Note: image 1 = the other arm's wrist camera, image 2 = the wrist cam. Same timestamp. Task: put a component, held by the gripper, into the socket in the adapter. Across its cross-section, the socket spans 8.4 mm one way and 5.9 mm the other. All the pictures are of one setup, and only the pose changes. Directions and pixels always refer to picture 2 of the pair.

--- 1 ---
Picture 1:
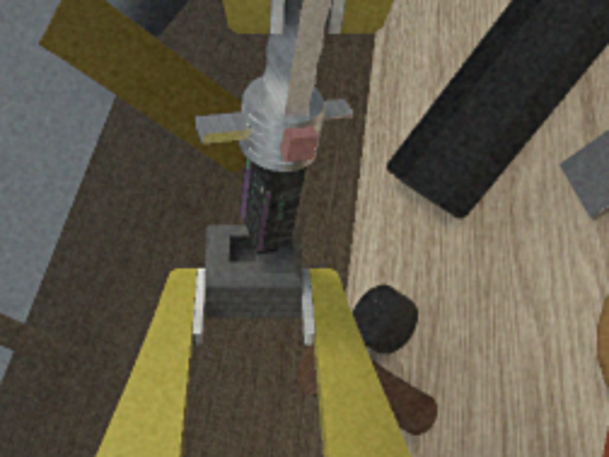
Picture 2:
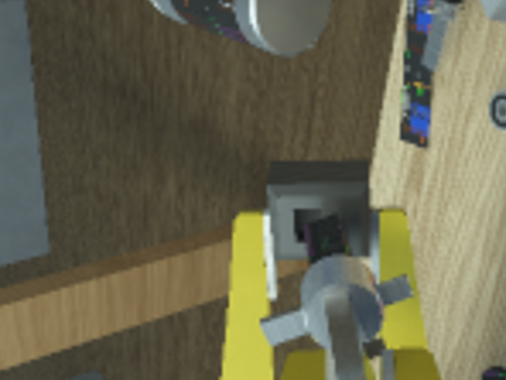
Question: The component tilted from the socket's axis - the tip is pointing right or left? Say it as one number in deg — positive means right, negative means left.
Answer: -5

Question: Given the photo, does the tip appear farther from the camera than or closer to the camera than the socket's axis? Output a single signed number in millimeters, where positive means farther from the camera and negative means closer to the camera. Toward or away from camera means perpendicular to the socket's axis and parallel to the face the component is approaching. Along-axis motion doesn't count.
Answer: +0.6

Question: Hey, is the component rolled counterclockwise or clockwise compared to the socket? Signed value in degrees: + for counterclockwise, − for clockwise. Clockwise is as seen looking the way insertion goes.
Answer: +17

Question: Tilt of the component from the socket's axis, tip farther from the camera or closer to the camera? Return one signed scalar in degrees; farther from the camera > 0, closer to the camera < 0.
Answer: +4
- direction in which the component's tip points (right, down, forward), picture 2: [-0.12, -0.54, 0.83]

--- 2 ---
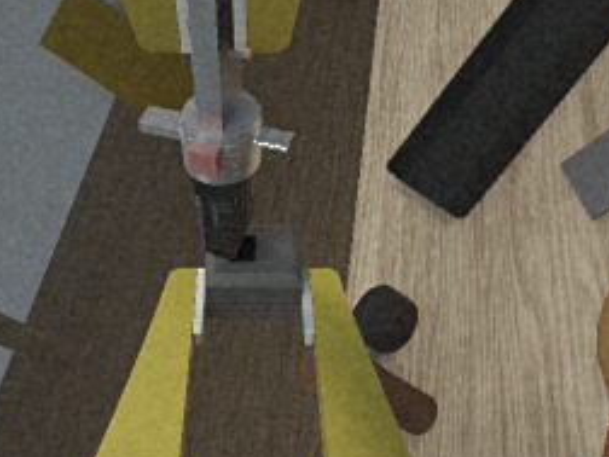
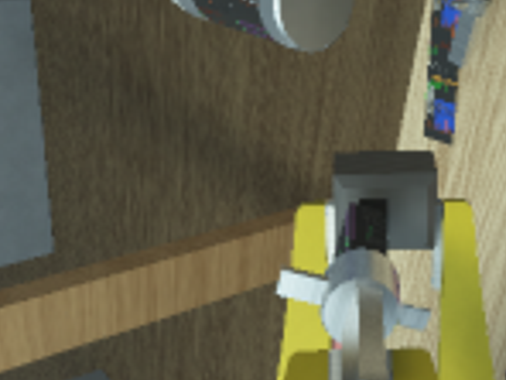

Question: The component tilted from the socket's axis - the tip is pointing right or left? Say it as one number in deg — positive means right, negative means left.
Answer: 0

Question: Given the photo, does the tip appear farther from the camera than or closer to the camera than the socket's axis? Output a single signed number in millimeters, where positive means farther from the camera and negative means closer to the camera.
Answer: +0.7

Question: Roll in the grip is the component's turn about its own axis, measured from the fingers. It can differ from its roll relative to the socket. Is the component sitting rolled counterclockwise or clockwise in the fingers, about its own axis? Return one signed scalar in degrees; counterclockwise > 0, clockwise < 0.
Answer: -17

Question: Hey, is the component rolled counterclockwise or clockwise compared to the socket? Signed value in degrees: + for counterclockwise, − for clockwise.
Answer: -17

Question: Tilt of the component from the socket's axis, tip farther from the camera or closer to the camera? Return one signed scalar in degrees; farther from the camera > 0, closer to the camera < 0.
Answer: 0
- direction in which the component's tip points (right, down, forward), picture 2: [-0.02, -0.59, 0.80]

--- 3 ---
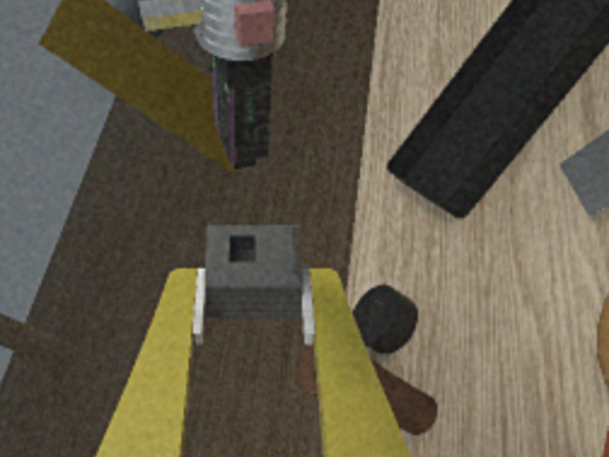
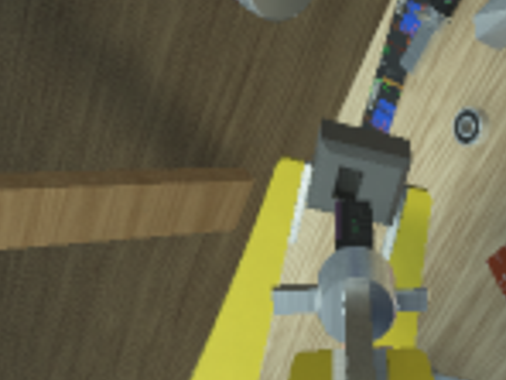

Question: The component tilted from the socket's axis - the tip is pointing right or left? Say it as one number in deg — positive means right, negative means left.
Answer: 0

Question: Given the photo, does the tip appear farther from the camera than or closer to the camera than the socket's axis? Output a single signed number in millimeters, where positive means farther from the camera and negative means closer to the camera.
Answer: -3.8

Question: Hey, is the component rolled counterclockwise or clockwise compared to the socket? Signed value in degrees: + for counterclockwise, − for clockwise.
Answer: +15

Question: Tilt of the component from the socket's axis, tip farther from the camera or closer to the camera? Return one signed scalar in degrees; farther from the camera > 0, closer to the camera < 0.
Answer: -1
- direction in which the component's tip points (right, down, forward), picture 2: [-0.03, -0.62, 0.79]

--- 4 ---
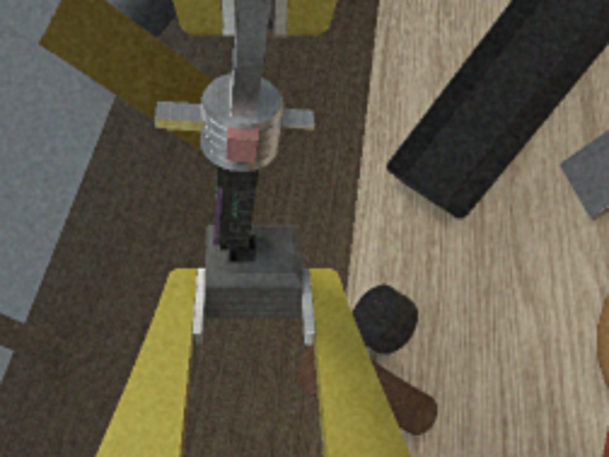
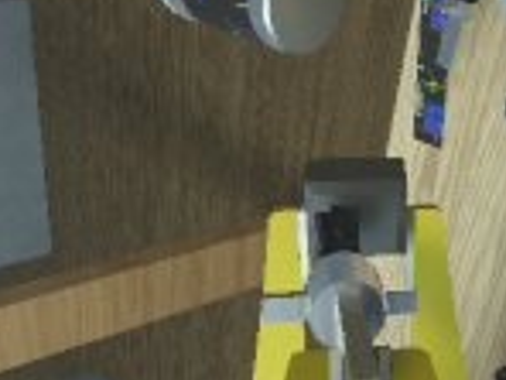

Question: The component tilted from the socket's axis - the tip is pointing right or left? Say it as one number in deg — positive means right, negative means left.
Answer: -5

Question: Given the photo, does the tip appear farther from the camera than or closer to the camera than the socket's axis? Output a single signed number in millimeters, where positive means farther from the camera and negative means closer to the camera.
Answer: +0.1

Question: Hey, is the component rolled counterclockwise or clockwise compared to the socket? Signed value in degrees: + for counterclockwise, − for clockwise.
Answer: 0

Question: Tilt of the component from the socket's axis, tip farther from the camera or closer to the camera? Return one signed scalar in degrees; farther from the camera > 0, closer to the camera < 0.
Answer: +2
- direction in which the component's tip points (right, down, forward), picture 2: [-0.11, -0.57, 0.82]
